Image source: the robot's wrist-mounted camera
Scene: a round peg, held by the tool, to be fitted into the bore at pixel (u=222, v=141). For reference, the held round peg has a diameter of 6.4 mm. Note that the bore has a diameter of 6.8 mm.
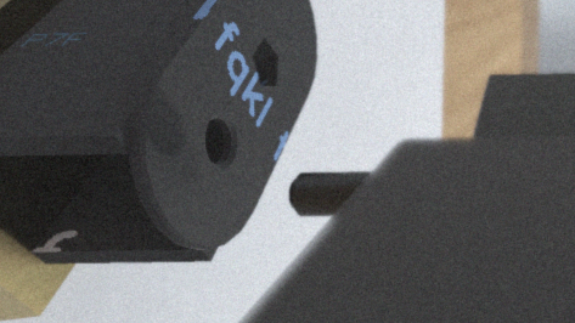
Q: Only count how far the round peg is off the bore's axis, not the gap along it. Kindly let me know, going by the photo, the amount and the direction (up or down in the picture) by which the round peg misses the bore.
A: Down, 7.9 mm

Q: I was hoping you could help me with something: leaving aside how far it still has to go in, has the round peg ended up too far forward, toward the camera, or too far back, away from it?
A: forward

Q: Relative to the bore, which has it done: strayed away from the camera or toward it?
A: toward

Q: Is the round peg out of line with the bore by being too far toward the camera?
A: Yes
